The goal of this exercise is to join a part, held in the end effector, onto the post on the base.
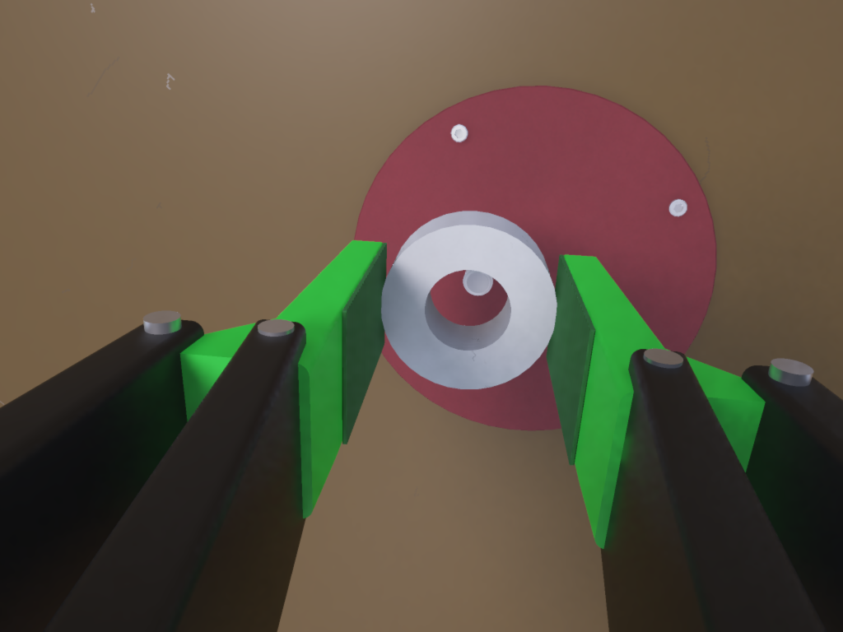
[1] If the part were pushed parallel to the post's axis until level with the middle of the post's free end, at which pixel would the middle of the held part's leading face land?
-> x=475, y=270
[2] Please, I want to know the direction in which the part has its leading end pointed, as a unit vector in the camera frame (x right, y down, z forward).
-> [0.10, -0.36, 0.93]
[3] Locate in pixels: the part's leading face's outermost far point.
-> x=449, y=359
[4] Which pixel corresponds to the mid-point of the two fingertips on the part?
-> x=468, y=301
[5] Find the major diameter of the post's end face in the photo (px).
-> 21
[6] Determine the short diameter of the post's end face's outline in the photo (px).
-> 20
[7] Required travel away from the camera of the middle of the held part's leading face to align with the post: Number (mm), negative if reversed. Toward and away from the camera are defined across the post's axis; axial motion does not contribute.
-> 3
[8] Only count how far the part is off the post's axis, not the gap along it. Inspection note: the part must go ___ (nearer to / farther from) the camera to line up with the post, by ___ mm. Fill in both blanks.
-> Farther from, 3 mm
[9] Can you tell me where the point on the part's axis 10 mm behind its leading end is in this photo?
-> x=468, y=304
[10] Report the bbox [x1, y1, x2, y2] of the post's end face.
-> [466, 272, 488, 292]
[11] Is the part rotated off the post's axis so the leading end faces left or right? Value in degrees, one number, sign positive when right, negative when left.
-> -4
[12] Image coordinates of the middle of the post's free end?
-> x=477, y=282
